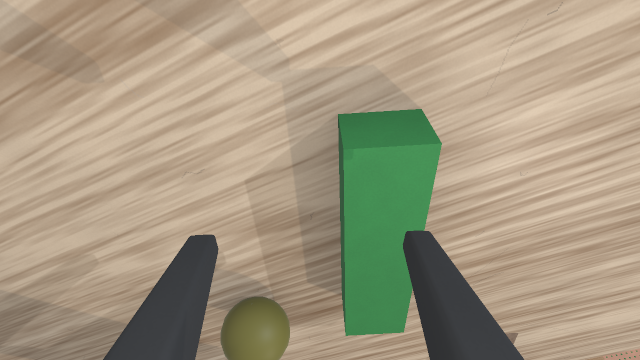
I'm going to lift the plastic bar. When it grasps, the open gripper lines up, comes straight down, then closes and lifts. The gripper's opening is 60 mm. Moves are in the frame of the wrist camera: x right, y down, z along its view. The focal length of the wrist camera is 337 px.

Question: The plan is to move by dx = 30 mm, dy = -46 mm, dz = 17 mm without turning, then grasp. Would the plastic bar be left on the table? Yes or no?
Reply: Yes

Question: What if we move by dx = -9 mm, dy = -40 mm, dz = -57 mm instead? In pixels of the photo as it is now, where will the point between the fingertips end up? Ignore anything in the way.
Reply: (239, 44)

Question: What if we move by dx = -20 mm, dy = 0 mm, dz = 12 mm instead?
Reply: (255, 234)
